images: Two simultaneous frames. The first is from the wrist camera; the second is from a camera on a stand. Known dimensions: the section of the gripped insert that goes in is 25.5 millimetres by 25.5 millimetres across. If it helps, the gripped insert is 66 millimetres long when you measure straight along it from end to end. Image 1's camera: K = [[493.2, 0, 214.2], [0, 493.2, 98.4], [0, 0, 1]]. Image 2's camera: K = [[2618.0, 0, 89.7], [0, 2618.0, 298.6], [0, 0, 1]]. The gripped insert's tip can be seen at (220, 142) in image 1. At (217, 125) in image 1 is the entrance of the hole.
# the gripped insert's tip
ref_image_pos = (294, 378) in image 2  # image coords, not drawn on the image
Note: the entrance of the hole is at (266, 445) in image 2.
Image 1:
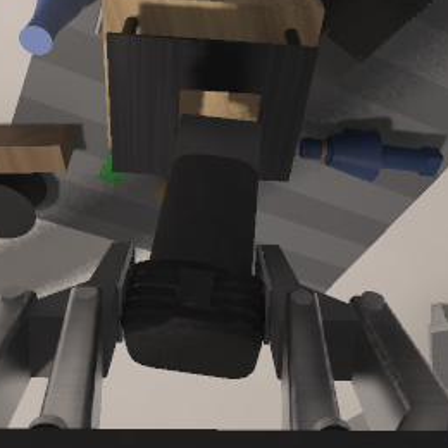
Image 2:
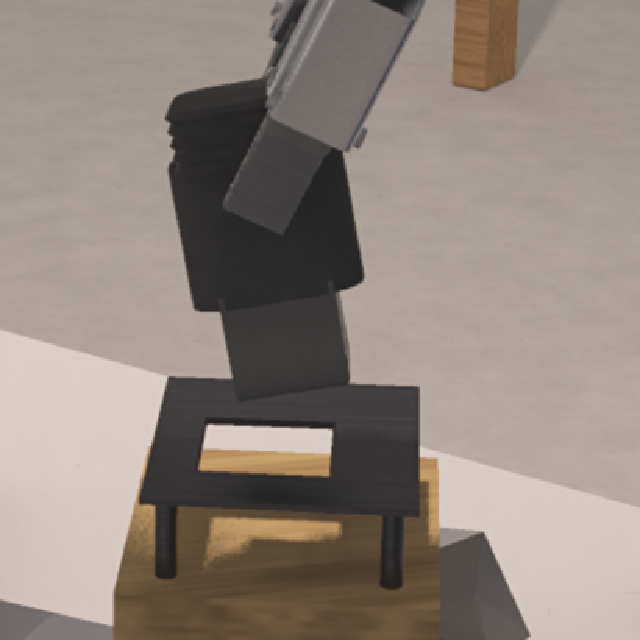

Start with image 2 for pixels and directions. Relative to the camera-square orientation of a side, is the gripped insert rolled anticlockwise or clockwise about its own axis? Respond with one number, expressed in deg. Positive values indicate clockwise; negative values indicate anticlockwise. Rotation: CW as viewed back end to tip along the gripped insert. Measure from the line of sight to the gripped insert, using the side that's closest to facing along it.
4
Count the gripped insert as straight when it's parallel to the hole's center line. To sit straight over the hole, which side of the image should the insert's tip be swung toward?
Left
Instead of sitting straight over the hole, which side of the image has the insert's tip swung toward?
Right
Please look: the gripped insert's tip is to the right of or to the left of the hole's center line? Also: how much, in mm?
Right, 6 mm
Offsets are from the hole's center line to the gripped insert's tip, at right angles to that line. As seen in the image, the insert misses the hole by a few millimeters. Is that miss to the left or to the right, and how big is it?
To the right, 6 mm
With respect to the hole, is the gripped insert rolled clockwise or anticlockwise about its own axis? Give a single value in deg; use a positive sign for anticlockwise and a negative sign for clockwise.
2
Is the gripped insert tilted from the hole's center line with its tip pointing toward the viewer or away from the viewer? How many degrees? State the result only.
Toward, 7°
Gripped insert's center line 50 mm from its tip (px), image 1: (199, 288)
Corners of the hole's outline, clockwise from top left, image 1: (179, 90), (261, 95), (251, 157), (176, 153)
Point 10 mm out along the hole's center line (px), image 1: (217, 143)
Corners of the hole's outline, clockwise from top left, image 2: (207, 418), (333, 423), (328, 474), (197, 469)
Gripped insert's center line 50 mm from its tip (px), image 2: (255, 162)
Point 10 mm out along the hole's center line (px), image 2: (267, 405)
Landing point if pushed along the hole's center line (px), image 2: (293, 447)
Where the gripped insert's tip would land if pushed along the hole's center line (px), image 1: (219, 112)
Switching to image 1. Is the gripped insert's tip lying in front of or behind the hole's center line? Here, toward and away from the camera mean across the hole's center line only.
In front
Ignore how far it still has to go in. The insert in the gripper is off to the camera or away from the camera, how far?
To the camera, 6 mm.
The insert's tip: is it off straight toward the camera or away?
Toward, by 11°.
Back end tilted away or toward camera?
away
